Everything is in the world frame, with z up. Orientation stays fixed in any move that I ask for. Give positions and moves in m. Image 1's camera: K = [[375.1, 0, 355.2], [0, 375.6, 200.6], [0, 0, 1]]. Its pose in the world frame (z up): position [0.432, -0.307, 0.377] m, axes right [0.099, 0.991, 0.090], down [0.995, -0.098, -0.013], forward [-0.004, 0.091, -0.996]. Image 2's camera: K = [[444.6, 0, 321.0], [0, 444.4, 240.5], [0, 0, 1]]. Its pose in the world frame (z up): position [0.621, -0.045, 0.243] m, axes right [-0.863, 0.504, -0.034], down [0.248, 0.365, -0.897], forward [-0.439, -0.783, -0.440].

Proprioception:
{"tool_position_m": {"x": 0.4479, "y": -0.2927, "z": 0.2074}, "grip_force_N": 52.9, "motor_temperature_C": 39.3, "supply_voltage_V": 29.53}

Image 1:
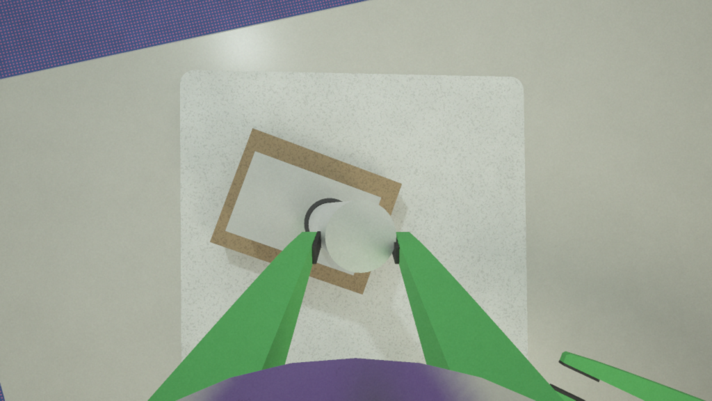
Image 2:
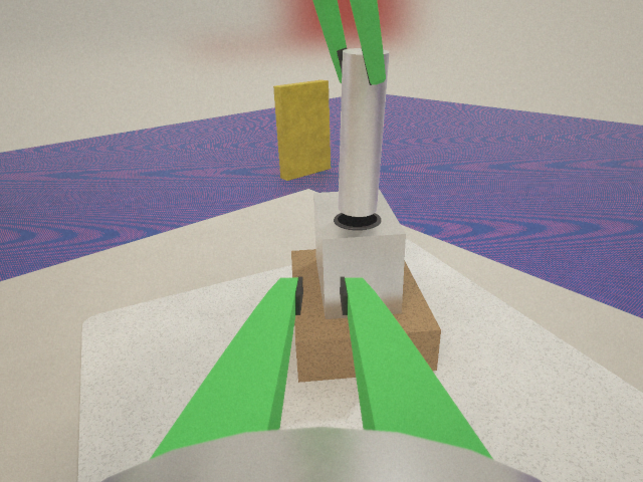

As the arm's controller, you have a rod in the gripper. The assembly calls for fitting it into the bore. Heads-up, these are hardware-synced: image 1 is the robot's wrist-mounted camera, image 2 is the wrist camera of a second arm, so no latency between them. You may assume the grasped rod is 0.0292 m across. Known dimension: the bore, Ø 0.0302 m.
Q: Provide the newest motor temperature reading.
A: 39.3 C

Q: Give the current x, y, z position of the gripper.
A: {"x": 0.4479, "y": -0.2927, "z": 0.2074}
